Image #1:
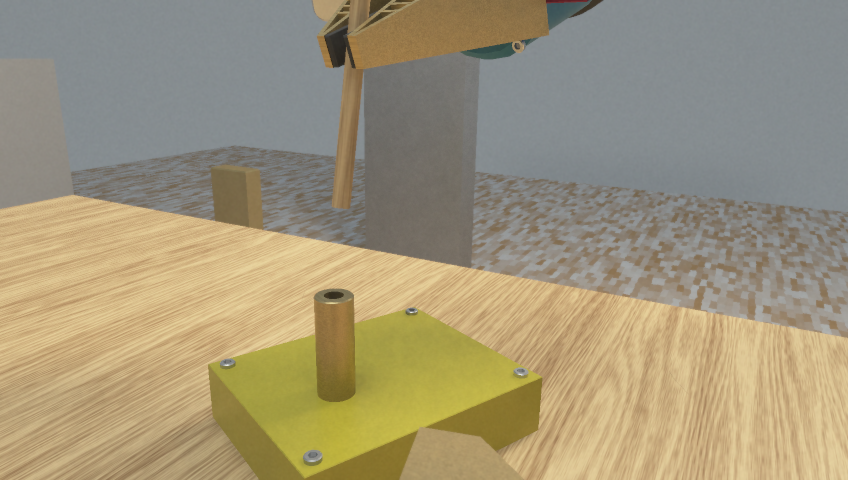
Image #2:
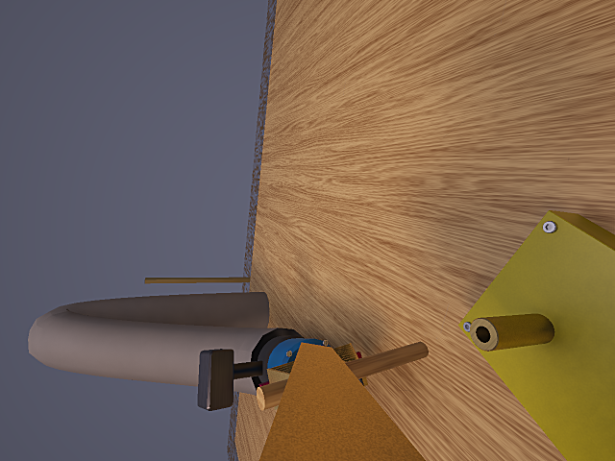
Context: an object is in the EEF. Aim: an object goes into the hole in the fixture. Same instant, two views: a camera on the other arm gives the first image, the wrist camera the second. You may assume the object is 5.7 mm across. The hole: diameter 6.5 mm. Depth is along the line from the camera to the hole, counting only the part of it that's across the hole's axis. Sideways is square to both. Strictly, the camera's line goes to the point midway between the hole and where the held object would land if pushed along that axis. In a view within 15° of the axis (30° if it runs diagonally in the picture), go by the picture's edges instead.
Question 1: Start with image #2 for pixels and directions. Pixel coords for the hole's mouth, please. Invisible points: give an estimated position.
(482, 334)

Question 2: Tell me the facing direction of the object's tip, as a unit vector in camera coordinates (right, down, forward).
[0.86, 0.00, 0.52]

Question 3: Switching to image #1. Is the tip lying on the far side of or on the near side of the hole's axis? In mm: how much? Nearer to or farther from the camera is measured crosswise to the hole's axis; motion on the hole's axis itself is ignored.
near side, 3.0 mm

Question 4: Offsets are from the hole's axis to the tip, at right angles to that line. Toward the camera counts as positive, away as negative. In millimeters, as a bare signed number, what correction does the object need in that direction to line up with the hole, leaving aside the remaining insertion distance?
-3.0

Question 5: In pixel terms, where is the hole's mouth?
(333, 295)

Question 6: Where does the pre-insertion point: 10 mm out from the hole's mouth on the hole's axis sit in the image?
(333, 266)

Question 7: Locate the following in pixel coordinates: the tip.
(340, 207)

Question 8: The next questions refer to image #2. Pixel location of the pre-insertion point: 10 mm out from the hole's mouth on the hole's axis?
(464, 336)

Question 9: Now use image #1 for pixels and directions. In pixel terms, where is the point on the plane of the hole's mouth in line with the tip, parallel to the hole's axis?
(342, 298)

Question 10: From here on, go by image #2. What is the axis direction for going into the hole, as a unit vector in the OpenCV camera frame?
[0.92, 0.05, 0.39]

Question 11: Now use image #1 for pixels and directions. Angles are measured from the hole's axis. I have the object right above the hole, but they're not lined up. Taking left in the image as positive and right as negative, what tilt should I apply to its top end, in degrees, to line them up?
6.6°

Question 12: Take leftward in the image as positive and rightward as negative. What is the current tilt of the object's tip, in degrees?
6.6°

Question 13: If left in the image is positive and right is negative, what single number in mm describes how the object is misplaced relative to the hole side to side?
-2.9 mm

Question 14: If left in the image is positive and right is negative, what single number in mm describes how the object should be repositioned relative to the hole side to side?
+2.9 mm

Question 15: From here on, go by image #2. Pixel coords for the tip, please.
(422, 349)

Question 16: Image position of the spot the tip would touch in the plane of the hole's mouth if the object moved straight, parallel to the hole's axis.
(479, 342)

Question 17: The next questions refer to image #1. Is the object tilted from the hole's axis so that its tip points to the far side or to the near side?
near side

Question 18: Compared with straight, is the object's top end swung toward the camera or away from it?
The top end is swung away from the camera.

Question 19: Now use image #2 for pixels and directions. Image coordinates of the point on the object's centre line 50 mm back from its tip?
(306, 384)

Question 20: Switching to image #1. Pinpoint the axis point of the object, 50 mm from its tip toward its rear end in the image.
(356, 38)

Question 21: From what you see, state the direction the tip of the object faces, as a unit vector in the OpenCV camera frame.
[-0.12, 0.98, 0.17]

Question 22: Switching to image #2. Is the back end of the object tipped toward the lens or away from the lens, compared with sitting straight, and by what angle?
Toward the lens, 6.6°

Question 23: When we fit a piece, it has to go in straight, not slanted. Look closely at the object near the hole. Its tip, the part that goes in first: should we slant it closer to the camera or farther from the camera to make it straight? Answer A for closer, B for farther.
A

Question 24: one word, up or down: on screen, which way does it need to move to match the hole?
up

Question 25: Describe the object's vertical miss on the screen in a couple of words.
Too far down
